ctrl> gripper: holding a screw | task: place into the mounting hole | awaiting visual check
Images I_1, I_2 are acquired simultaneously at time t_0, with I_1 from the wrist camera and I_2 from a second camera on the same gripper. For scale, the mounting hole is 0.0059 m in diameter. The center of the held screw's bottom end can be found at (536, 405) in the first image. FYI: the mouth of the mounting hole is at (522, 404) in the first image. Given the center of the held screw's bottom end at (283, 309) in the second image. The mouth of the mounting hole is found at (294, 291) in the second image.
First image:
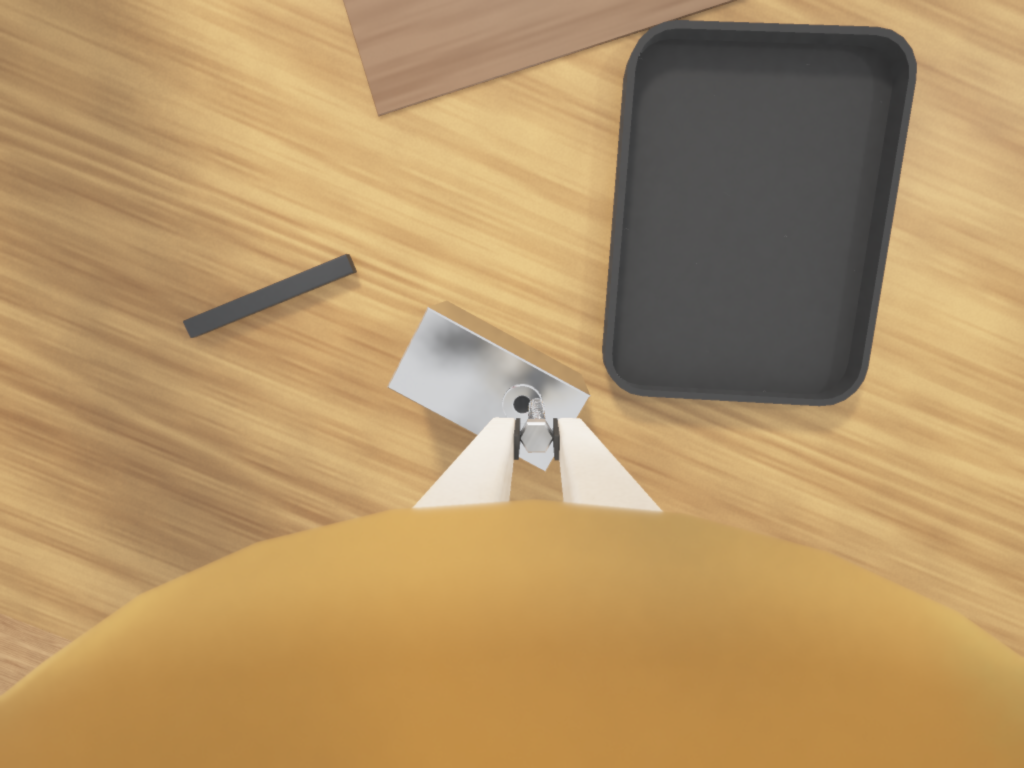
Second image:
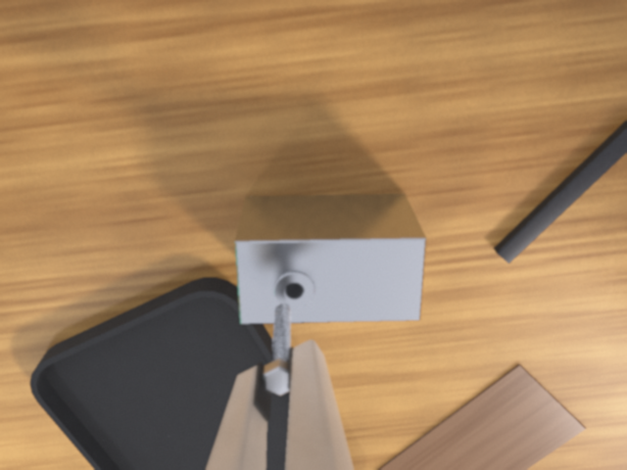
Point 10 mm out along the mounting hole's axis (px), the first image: (521, 412)
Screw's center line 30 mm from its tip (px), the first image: (536, 431)
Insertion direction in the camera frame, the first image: [0.05, -0.19, 0.98]
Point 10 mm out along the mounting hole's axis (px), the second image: (294, 307)
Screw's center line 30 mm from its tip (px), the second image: (280, 366)
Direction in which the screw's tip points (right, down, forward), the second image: [-0.02, -0.41, 0.91]
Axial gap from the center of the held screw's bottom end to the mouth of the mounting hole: 5.5 mm
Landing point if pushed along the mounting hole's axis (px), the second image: (283, 300)
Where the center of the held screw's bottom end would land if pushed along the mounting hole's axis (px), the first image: (536, 401)
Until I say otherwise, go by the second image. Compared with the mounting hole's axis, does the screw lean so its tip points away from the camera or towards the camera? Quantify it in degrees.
0°
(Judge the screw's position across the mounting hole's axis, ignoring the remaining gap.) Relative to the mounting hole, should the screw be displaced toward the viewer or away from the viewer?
Toward the viewer
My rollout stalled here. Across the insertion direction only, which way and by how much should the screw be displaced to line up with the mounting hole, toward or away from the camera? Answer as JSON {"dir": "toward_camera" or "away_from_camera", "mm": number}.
{"dir": "toward_camera", "mm": 3.3}
